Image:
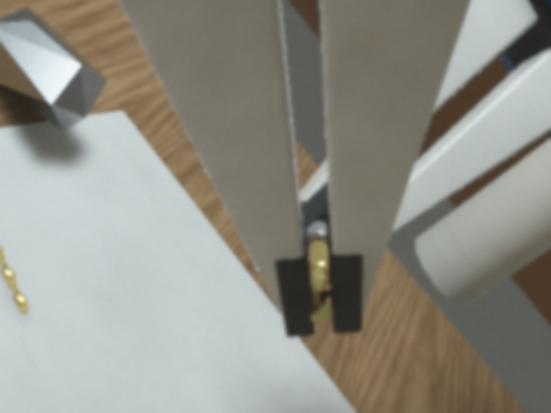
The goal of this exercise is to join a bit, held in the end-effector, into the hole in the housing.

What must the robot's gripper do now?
It's lined up and straight, so guide it straight in.
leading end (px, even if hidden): [318, 248]
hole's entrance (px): [317, 247]
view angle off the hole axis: 11°
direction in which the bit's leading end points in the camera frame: [-0.02, -0.30, 0.95]
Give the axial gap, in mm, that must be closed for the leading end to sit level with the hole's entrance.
Unclear when looking along the axis: about 0 to 7 mm. A side view would settle it.
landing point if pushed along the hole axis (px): [318, 247]
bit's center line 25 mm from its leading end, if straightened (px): [319, 270]
